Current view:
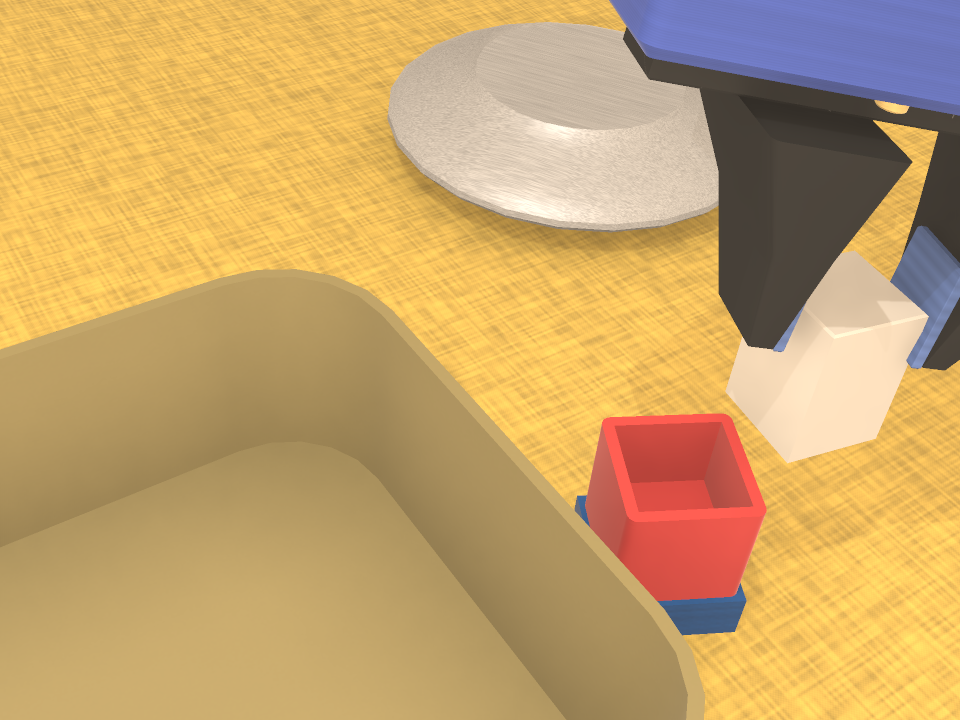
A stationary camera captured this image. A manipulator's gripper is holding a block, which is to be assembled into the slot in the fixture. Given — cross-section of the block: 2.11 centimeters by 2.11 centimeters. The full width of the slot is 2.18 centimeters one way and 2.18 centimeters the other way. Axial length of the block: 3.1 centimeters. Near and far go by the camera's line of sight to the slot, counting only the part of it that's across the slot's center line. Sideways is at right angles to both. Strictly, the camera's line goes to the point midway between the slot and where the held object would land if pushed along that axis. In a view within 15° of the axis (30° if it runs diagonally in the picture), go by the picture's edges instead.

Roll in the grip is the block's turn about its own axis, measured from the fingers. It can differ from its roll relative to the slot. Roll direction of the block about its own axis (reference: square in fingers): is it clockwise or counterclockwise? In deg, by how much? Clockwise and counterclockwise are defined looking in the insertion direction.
Counterclockwise, 17 degrees
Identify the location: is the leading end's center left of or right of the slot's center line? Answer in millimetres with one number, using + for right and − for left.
+18
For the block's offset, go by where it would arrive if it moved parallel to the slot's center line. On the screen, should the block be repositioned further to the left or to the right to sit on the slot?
It should be repositioned further to the left.
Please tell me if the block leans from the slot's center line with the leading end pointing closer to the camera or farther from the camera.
Closer
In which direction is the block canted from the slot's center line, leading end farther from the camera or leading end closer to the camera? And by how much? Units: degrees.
Closer, 3 degrees
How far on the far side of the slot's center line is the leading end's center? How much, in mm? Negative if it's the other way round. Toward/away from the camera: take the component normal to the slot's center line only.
+19
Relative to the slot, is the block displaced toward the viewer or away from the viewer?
Away from the viewer
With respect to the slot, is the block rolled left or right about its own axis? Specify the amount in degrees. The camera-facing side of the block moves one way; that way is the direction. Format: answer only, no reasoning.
Right, 17 degrees
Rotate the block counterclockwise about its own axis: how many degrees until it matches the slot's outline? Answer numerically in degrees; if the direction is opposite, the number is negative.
-17
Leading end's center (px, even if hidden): [798, 416]
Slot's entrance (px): [681, 464]
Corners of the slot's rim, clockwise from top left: [614, 425], [721, 421], [753, 506], [638, 512]
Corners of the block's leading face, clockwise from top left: [727, 394], [809, 374], [871, 439], [787, 462]
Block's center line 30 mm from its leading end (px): [844, 293]
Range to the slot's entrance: 22.7 cm
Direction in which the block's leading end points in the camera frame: [-0.10, 0.76, 0.64]
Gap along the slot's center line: 4 mm
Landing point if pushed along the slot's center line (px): [794, 428]
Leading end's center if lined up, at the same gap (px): [685, 452]
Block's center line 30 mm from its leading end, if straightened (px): [842, 298]
